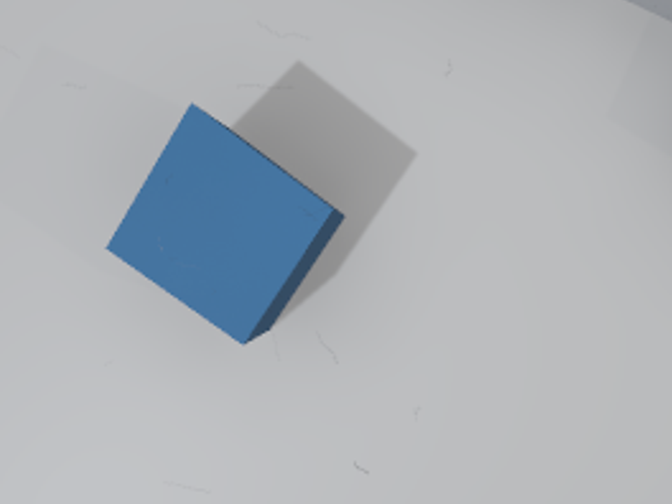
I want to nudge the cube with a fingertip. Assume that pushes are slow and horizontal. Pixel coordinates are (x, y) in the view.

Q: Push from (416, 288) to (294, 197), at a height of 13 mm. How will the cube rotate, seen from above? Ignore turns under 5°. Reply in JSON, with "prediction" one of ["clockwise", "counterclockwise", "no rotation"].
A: {"prediction": "counterclockwise"}
